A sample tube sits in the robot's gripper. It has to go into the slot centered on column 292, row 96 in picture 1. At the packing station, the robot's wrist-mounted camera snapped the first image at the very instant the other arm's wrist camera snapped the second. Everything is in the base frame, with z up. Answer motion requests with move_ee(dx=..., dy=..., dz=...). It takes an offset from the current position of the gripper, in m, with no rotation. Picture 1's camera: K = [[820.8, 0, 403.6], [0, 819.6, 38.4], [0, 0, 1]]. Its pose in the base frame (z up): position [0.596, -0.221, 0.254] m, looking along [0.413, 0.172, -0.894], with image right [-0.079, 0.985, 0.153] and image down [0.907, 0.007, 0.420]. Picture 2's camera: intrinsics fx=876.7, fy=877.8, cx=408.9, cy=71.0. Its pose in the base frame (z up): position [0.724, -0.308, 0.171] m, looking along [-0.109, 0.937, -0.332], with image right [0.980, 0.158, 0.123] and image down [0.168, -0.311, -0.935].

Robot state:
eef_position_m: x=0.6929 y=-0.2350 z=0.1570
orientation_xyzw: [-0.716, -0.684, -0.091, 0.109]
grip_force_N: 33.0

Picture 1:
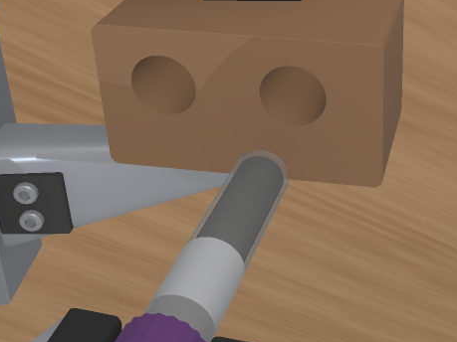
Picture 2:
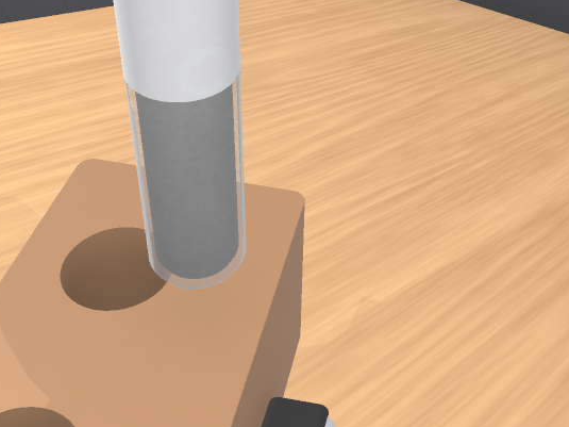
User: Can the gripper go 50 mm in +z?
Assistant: move_ee(dx=0.0000, dy=0.0000, dz=0.0500)

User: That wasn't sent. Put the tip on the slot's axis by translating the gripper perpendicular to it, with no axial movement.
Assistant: move_ee(dx=-0.0127, dy=0.0031, dz=0.0012)
